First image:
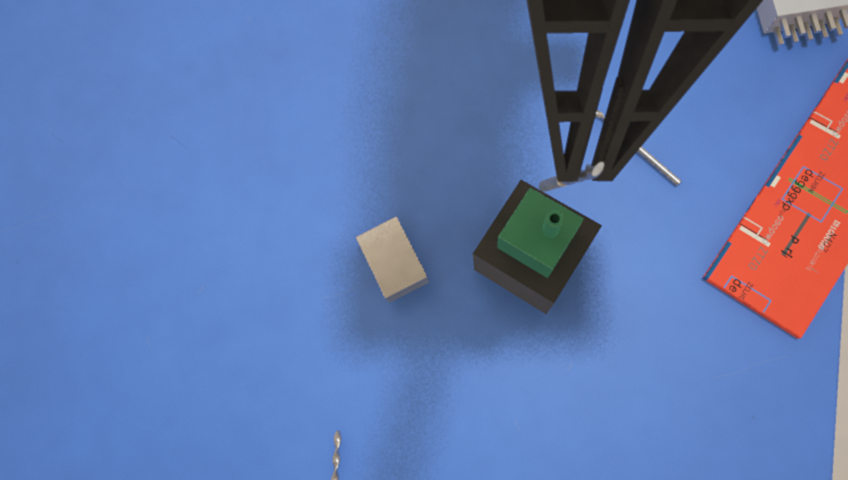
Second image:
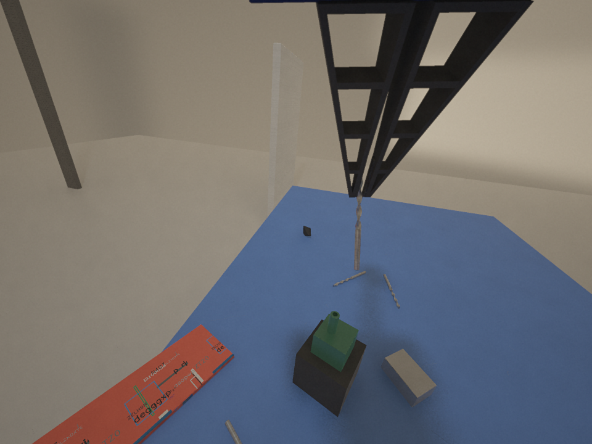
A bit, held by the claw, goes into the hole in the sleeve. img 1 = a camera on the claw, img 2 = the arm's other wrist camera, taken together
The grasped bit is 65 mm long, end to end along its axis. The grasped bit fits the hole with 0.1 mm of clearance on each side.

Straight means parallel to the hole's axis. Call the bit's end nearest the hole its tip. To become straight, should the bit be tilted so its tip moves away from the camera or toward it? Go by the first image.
It should be tilted so its tip moves toward the camera.
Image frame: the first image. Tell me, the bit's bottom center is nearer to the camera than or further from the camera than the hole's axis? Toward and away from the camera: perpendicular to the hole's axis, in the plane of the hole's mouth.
nearer
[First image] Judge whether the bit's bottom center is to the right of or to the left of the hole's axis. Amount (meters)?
left, 0.0076 m
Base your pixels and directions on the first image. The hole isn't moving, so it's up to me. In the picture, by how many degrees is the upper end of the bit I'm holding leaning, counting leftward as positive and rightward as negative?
-11°
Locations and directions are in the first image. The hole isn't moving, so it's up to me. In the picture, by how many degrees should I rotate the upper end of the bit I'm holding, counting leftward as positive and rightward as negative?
11°
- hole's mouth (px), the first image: [554, 218]
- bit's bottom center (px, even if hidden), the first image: [544, 185]
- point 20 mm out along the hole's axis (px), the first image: [560, 203]
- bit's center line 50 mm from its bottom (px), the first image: [581, 174]
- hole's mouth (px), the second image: [335, 314]
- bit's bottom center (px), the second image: [356, 269]
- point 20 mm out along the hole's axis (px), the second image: [339, 295]
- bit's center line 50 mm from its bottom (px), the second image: [359, 198]
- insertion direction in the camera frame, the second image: [-0.09, 0.89, 0.45]
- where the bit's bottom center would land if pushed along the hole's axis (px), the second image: [345, 314]
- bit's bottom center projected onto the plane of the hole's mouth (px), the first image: [534, 220]
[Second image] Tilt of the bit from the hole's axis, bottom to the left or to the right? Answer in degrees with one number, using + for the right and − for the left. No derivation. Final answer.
11
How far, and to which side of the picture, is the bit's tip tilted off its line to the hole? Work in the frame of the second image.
11° to the right
